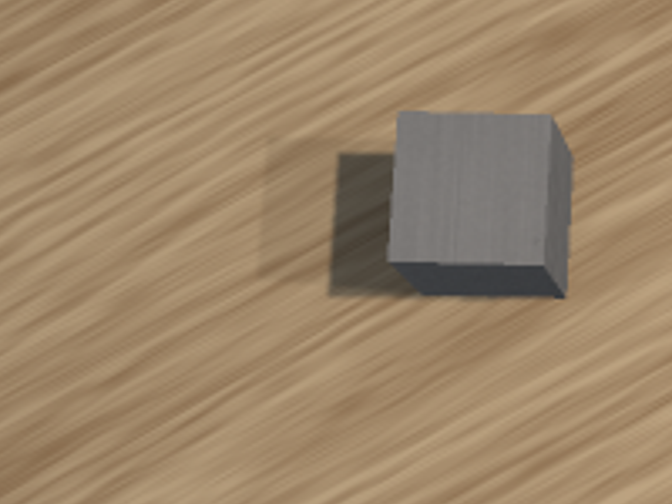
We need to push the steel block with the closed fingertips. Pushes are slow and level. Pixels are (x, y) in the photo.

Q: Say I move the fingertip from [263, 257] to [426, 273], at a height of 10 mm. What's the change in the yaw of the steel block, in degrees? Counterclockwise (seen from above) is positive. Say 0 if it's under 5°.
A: 43
